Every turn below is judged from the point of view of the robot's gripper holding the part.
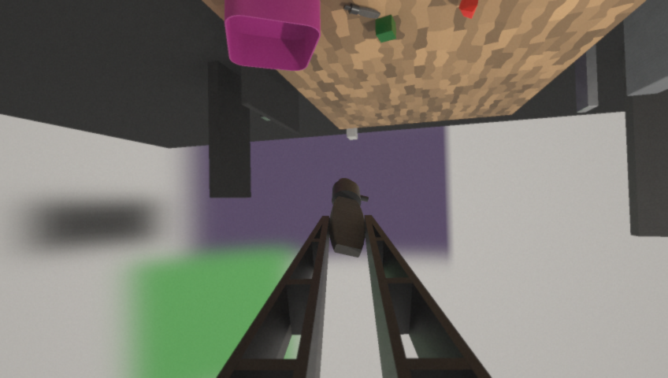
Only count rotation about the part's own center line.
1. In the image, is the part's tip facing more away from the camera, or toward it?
Away

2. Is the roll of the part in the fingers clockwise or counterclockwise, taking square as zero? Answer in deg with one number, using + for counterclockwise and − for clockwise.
-17
